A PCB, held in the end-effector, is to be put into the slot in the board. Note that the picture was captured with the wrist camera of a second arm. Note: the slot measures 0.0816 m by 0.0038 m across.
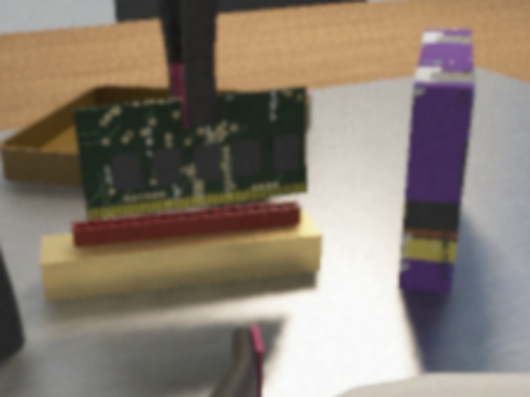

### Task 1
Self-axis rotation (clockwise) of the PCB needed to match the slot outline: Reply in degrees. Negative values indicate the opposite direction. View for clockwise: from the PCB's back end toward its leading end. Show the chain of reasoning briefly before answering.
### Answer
Across its leading end, its midline runs from (92, 219) to (302, 193)
Matched to the slot, that would run from (92, 218) to (303, 193)
So it's rolled about 1° counterclockwise
=> 1
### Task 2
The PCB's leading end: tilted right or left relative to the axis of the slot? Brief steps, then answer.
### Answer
Leading end at (199, 206)
20 mm back along its center line: (195, 151)
If it were straight, that would be at (197, 152)
The difference has a component of 1.5 px left
At about 2.91 px/mm, that's 1.5 / 2.91 = 0.5 mm
Its back end leans asin(0.5 / 20) = 1° that way, so its leading end points right
=> Right
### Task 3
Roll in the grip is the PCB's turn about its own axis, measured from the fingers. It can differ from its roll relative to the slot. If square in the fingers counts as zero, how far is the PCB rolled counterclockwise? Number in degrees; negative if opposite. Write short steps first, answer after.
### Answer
Across its leading end, its midline runs from (92, 219) to (302, 193)
Square in the fingers, that would run from (100, 232) to (287, 183)
So it's rolled about 20° clockwise
=> -20
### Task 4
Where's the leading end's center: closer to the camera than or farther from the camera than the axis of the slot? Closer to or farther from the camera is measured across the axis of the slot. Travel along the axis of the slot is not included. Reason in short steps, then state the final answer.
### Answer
Leading end at (199, 206), slot at (187, 214)
Gap along the axis ≈ 6.3 mm
Pushed straight in, it lands at (200, 222)
Its miss has a component of 8.4 px closer to the camera
Scale that way ≈ 1.12 px/mm
Offset = 8.4 / 1.12 = 7.5 mm
=> Closer
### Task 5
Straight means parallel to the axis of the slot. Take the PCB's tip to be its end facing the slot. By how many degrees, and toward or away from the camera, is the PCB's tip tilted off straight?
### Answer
2 degrees, toward the camera.
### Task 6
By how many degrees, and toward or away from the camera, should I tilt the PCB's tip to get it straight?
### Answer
2 degrees, away from the camera.
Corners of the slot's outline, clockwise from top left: (75, 223), (294, 202), (296, 205), (76, 228)
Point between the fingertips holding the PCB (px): (195, 123)
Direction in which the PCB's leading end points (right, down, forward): [0.06, 0.91, 0.40]
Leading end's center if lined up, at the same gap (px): (187, 198)
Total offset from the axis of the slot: 8.6 mm
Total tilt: 3 degrees
